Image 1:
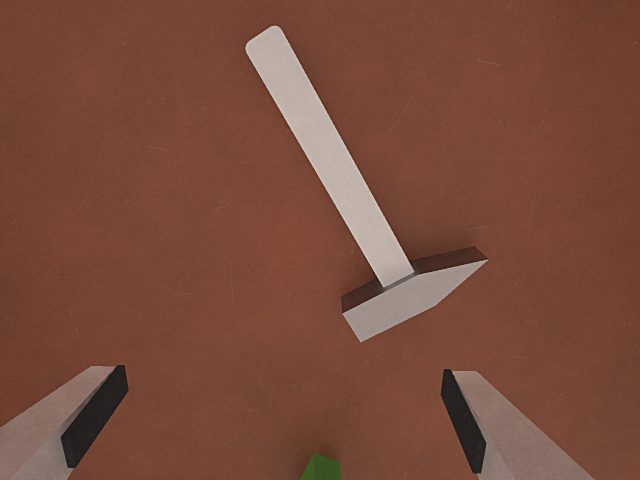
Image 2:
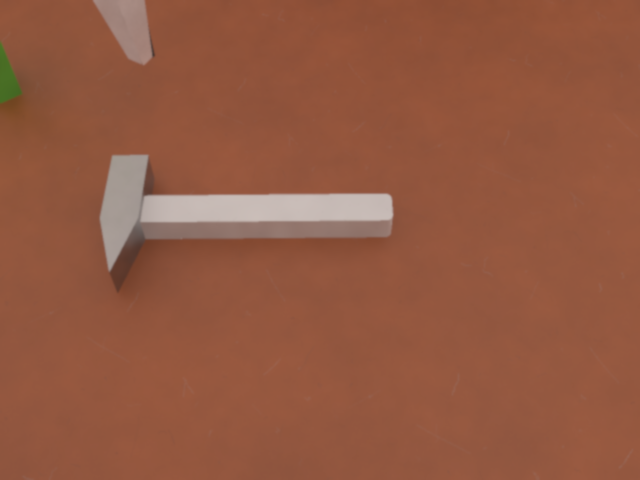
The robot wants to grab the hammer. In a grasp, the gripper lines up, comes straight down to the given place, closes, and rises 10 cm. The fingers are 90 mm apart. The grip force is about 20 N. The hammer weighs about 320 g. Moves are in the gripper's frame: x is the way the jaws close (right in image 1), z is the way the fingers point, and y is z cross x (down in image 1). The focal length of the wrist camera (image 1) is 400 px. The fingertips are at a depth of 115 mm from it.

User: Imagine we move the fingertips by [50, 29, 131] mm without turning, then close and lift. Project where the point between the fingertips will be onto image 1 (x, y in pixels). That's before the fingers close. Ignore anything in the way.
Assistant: [385, 283]

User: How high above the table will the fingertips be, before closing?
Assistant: 10 mm

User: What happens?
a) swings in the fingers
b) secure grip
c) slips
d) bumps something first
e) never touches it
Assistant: b

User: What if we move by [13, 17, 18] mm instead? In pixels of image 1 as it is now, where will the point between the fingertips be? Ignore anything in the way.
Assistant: [327, 388]

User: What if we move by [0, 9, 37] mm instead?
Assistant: [293, 335]
